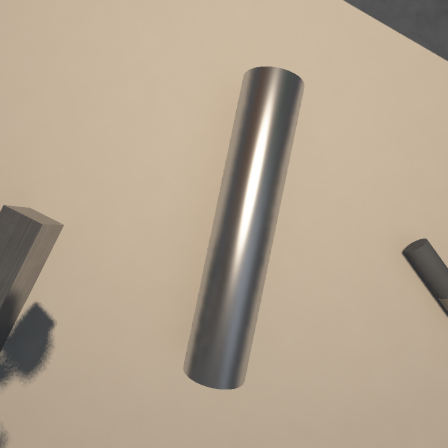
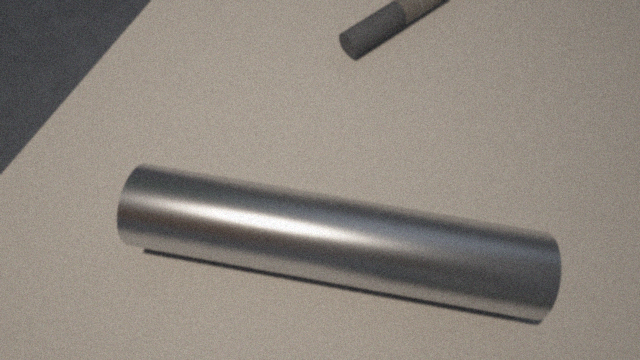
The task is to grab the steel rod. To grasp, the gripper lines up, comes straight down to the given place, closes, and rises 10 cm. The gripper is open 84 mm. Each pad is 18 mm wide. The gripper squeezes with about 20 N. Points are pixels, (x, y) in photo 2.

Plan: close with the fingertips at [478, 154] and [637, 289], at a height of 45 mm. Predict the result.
The fingers miss it, and close on air.
